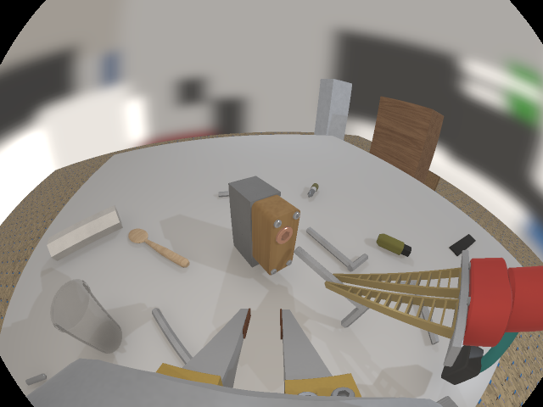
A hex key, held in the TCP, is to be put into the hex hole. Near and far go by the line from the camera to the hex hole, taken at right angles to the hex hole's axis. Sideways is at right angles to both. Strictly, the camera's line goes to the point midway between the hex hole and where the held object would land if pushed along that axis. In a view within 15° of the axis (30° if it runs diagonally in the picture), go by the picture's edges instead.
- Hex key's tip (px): (296, 249)
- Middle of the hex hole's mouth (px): (285, 236)
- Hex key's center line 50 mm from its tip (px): (336, 283)
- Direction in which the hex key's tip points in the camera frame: [-0.68, -0.56, 0.47]
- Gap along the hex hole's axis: 3.6 mm
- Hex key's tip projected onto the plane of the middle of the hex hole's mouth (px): (294, 247)
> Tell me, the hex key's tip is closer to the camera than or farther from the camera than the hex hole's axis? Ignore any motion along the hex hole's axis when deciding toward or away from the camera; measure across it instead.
Farther
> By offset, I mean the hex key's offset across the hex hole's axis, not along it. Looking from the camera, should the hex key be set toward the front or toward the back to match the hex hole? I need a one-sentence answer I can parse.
It should be set toward the front.
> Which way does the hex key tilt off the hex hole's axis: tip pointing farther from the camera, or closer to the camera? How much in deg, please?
Closer, 11°
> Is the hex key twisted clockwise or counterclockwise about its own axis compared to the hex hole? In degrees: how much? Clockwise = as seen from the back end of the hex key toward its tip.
Unclear from this view: probably between 25° clockwise and 14° counterclockwise. I'd look again from closer, or from another side.
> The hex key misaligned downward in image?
Yes
